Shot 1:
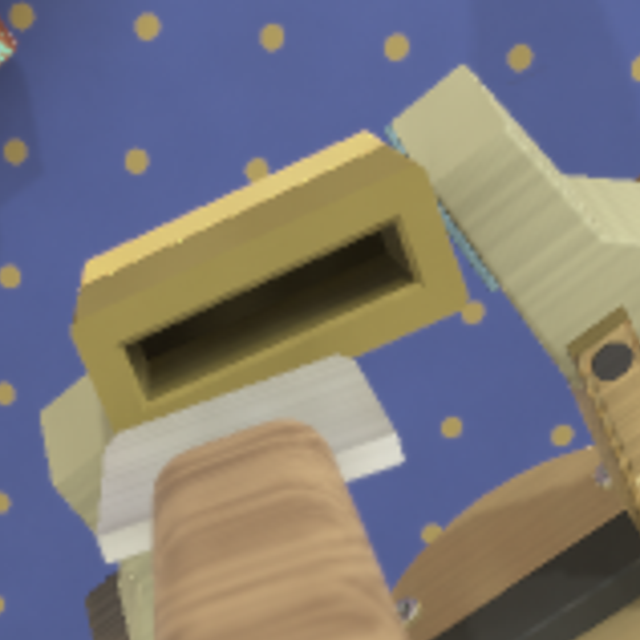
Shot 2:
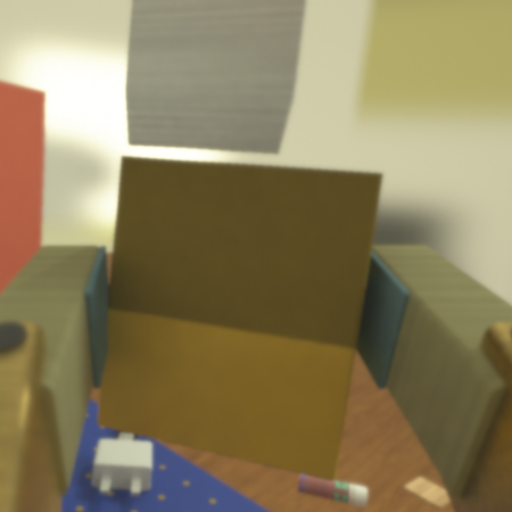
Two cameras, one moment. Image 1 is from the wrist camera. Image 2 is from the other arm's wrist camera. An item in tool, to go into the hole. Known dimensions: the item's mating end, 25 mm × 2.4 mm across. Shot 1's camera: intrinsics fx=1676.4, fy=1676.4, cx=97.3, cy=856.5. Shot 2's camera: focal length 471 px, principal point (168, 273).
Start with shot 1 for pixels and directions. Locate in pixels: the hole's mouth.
(268, 315)

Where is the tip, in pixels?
(228, 399)

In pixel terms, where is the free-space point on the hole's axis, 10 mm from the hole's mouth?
(275, 334)

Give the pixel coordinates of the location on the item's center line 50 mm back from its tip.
(258, 546)

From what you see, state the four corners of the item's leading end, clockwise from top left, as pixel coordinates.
(118, 433), (337, 354), (340, 365), (122, 444)

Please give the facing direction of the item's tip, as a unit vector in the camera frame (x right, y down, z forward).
[0.03, -0.46, 0.89]

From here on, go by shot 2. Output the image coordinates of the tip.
(199, 149)

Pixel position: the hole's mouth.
(247, 169)

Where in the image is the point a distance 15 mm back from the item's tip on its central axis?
(211, 42)

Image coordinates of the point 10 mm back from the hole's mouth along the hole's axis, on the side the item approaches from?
(255, 102)

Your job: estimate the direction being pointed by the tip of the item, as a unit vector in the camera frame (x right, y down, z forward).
[-0.10, 0.99, 0.12]

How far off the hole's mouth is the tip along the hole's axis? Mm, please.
1.8 mm

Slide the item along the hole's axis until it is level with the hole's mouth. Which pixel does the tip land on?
(198, 161)

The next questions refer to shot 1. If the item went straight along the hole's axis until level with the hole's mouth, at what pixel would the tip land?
(227, 396)

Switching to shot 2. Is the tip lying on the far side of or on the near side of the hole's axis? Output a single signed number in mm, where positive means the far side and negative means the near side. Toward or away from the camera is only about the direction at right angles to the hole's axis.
-4.3

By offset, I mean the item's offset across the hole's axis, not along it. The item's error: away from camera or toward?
Toward the camera.

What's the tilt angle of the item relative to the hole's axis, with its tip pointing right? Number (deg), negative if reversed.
0

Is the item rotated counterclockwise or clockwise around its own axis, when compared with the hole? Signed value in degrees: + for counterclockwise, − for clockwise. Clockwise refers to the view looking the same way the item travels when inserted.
-4

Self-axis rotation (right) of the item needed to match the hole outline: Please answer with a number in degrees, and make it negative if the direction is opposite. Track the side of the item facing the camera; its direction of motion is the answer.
4

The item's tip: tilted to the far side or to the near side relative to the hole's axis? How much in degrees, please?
0 degrees
